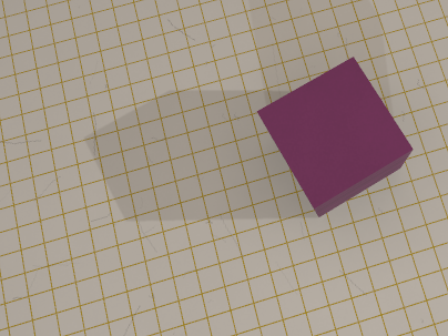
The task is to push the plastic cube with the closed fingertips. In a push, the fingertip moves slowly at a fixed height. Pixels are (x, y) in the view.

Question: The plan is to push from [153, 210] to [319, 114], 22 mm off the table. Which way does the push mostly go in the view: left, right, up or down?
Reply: right

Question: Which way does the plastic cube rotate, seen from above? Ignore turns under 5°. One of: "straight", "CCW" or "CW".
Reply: CW
